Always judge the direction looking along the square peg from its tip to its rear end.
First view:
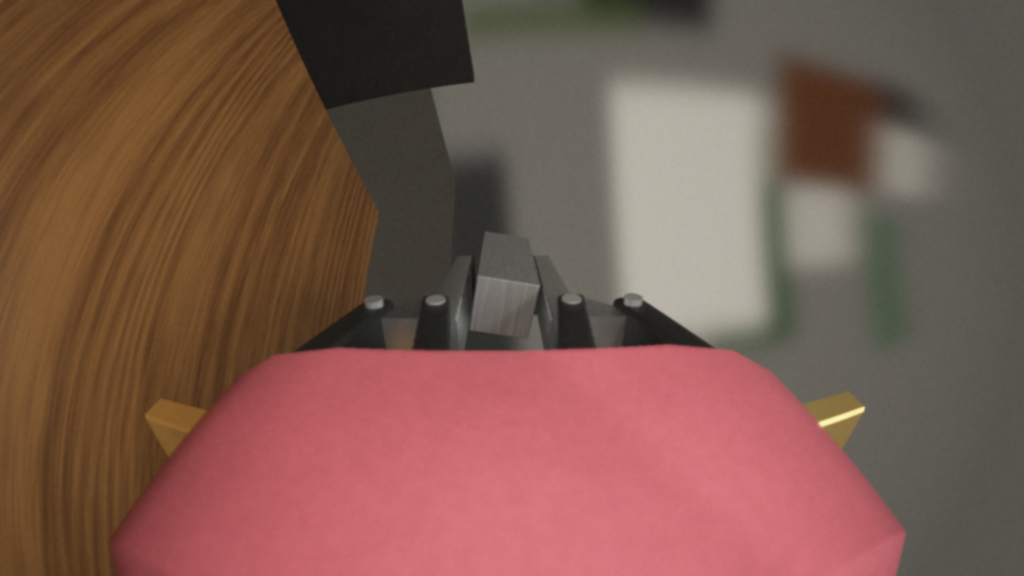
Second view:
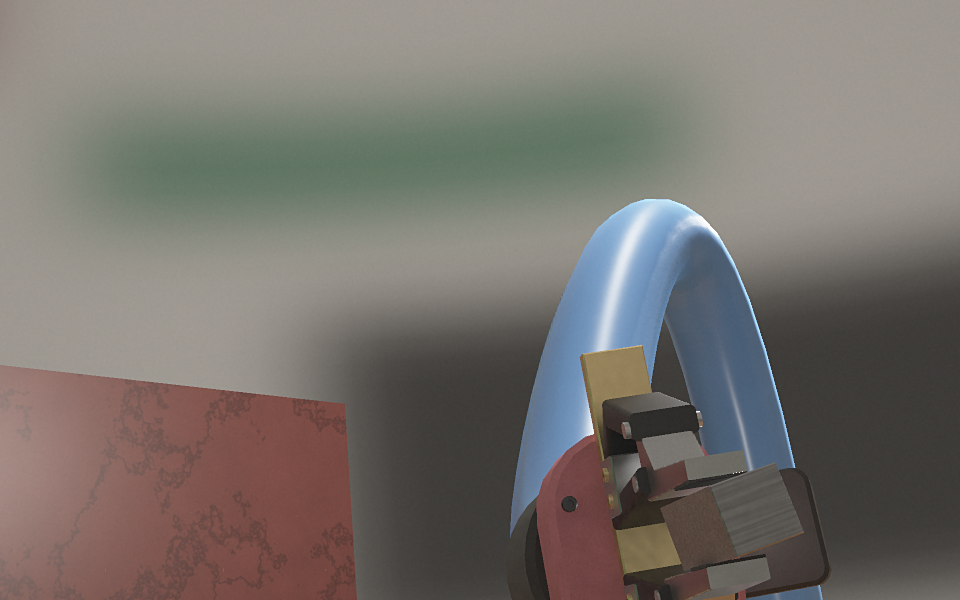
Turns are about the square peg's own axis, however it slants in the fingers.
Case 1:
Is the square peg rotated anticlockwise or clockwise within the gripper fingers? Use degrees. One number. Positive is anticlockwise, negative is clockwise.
10.3
